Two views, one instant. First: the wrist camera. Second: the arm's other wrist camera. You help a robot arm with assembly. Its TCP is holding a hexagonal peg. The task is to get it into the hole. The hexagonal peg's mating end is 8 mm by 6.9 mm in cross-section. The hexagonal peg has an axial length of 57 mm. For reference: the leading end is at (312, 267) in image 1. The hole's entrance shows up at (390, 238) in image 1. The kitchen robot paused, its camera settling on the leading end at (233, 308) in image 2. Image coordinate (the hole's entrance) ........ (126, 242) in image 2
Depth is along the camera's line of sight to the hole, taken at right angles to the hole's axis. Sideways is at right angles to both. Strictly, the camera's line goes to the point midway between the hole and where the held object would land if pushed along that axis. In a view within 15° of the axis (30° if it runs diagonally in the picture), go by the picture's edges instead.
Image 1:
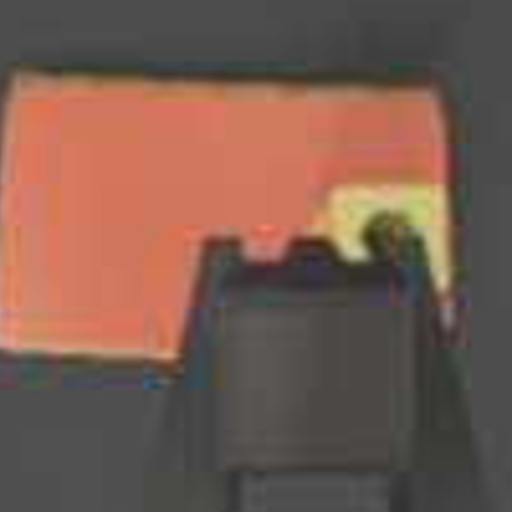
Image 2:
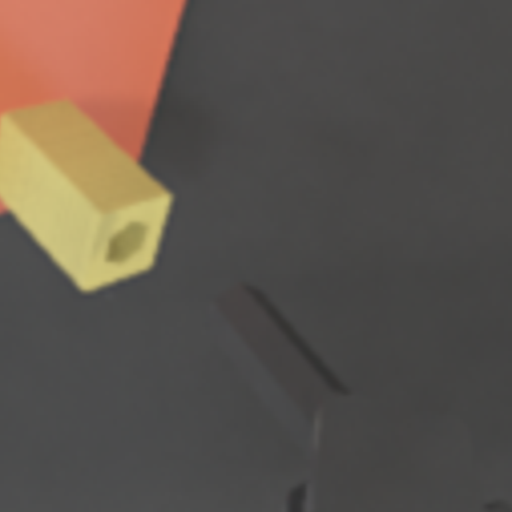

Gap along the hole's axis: 25.8 mm
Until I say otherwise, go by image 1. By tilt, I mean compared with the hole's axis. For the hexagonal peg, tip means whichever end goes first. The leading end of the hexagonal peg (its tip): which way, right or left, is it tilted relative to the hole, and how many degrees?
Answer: Right, 5.8°
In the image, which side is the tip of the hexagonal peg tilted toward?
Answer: Right
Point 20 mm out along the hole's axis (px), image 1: (421, 210)
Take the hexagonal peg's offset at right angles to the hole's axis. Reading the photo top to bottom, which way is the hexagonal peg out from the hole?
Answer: Toward the bottom
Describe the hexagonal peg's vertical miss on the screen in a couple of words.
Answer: Too far down
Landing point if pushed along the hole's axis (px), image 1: (289, 294)
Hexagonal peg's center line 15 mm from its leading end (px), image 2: (302, 392)
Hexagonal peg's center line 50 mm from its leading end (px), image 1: (315, 365)
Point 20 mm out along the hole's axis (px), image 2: (218, 332)
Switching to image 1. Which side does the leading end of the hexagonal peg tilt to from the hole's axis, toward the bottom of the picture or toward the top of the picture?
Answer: Up
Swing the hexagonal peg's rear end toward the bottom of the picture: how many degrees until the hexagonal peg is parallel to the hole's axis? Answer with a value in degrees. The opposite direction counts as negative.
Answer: -14.6
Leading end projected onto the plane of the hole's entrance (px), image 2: (104, 184)
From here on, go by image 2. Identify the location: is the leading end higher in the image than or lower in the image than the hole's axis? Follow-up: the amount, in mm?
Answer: Higher, 3.5 mm
